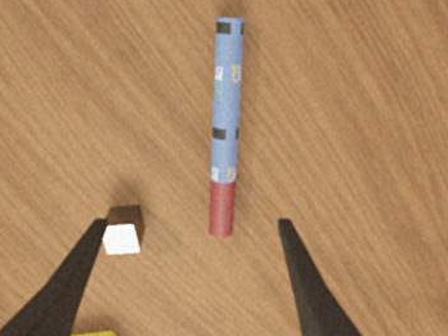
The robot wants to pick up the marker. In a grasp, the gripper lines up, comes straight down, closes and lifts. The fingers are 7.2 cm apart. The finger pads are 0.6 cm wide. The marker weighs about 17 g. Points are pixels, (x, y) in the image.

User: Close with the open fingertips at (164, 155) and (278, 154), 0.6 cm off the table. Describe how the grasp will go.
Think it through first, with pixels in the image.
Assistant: Way in: clear.
The fingers overlap it by 1.0 cm from their tips.
Width at the pads: 1.5 cm
Once gripped, the pads press on it head-on.
Weight: about 17 g
Center of mass: (225, 133), 1.5 cm horizontally from the middle of where it's gripped
The pads can hold that.
Answer: It's held firmly, and lifts cleanly.
